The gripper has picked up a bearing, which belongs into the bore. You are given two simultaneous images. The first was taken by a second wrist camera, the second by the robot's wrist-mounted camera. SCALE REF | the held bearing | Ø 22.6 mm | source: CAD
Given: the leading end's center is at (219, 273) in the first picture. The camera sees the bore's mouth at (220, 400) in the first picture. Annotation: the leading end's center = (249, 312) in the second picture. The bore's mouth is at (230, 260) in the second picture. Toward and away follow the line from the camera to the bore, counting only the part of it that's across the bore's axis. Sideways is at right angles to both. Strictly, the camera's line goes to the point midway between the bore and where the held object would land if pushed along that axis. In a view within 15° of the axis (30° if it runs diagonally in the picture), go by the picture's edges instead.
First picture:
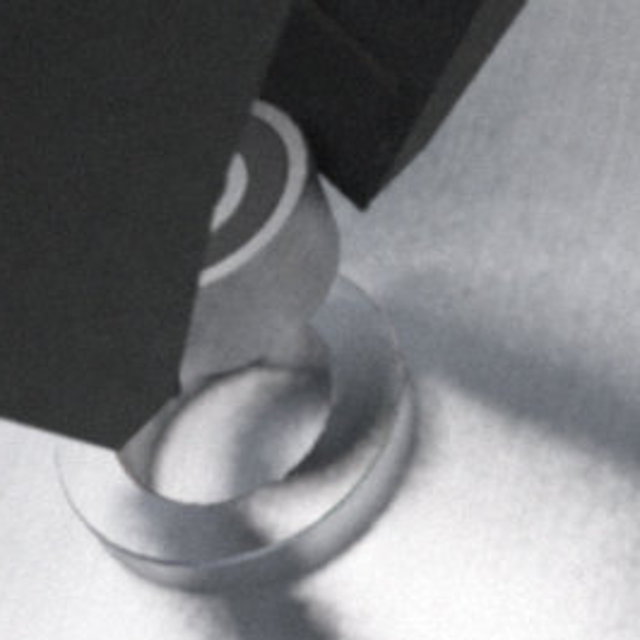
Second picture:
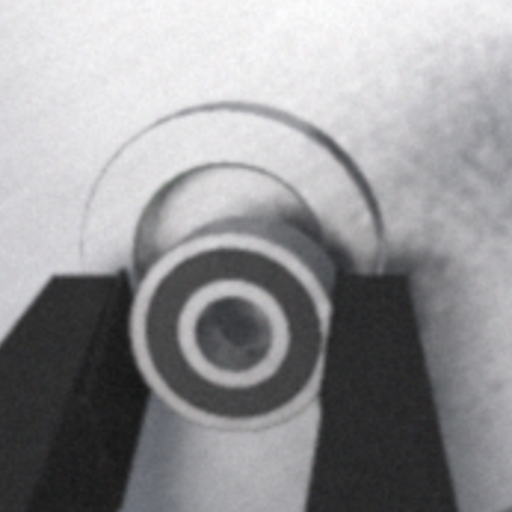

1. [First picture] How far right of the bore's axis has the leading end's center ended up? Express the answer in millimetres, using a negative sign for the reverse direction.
5.6
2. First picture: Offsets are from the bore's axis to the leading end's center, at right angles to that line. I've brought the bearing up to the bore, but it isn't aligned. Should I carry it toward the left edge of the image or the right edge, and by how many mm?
The left edge, 5.6 mm
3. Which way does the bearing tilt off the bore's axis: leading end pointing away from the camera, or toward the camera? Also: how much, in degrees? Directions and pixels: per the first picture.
Toward, 2.0 degrees
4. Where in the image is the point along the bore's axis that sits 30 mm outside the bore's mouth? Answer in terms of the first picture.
(105, 194)
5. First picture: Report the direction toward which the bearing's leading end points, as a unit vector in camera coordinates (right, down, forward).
[0.33, 0.46, 0.82]
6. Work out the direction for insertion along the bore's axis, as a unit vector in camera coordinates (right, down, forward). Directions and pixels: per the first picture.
[0.31, 0.43, 0.84]
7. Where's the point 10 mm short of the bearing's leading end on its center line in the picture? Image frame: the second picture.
(233, 334)
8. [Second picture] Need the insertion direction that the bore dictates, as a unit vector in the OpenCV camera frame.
[0.00, -0.31, 0.95]
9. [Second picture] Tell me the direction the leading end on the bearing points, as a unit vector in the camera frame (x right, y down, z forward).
[0.00, -0.28, 0.96]
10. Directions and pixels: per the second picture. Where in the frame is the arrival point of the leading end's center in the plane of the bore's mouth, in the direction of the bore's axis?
(272, 278)
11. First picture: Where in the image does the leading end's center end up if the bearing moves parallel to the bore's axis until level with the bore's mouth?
(269, 377)
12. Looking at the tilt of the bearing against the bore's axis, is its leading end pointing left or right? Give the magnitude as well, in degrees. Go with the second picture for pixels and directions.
Left, 0.2 degrees
